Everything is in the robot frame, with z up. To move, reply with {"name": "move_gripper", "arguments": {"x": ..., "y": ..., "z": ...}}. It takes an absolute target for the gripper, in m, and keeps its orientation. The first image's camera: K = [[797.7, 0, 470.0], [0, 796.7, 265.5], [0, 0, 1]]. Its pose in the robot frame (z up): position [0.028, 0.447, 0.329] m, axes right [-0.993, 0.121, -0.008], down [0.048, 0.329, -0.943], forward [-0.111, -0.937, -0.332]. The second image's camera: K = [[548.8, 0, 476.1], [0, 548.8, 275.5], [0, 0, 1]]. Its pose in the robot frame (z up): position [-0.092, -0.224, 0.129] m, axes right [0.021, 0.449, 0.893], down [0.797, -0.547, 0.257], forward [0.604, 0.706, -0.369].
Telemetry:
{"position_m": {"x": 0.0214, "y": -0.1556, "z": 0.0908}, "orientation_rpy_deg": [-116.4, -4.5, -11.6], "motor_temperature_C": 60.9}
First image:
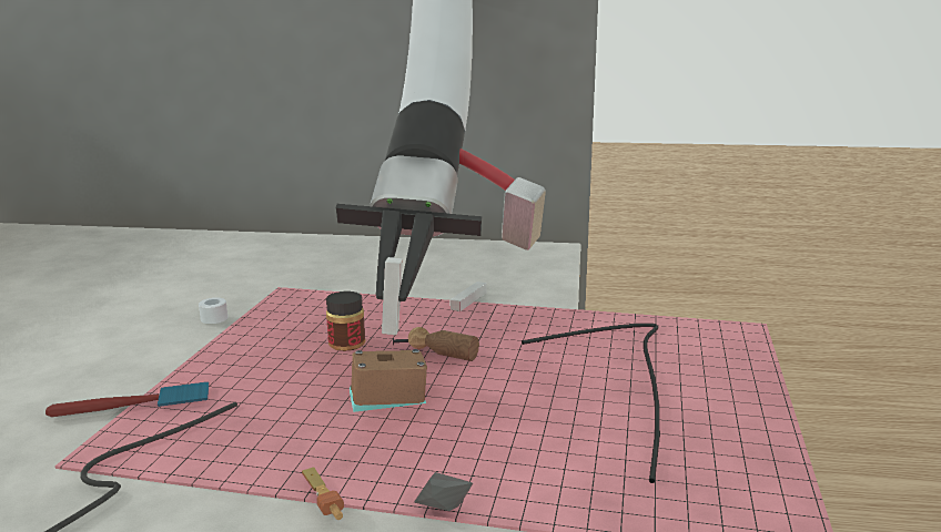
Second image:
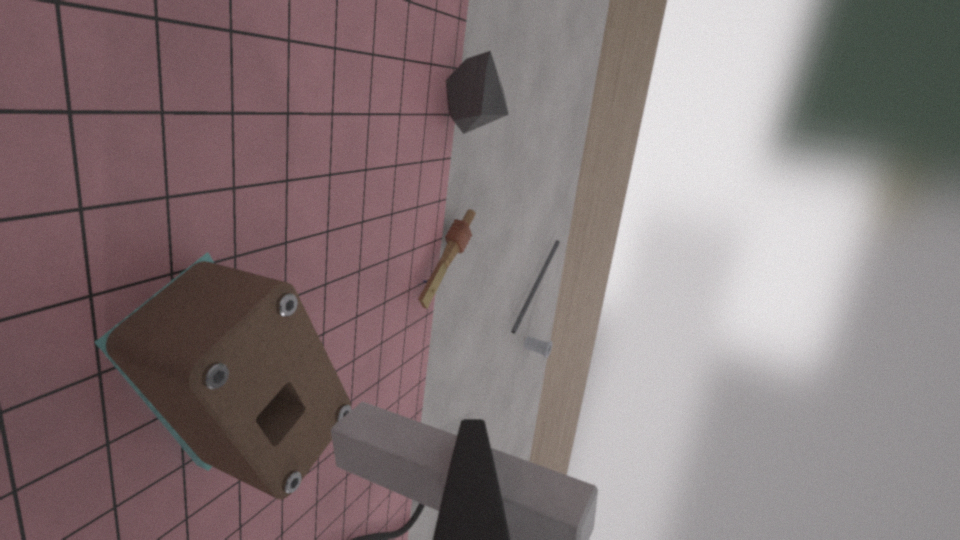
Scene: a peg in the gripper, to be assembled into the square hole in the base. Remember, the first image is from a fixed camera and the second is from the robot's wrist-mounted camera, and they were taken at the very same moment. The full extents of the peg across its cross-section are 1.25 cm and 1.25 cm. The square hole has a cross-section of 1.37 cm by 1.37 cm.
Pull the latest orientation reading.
[-116.4, -4.5, -11.6]
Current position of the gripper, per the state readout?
{"x": 0.0214, "y": -0.1556, "z": 0.0908}
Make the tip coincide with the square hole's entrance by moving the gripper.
{"name": "move_gripper", "arguments": {"x": 0.0263, "y": -0.1559, "z": 0.0676}}
